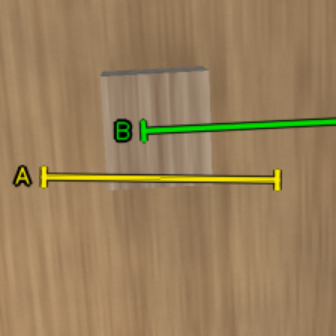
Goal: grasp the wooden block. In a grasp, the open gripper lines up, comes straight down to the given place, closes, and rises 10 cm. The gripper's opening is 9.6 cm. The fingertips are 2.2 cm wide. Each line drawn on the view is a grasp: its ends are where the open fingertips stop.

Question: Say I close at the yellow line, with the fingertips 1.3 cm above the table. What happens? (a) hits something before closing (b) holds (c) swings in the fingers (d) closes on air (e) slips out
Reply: b
